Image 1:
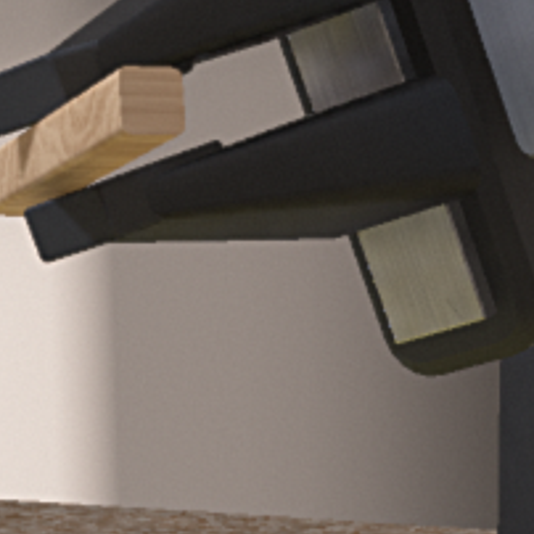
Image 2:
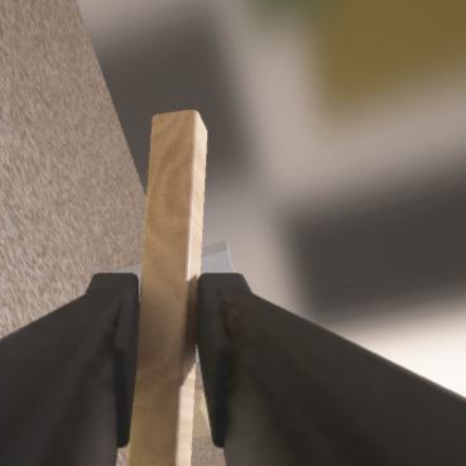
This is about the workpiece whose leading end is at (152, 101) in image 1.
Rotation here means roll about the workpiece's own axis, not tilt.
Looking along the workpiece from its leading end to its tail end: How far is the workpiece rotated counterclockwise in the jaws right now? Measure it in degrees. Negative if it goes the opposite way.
-19
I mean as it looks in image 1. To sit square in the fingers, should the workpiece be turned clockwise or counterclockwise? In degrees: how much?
Counterclockwise, 19°
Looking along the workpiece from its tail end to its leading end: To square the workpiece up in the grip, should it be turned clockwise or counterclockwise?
Clockwise
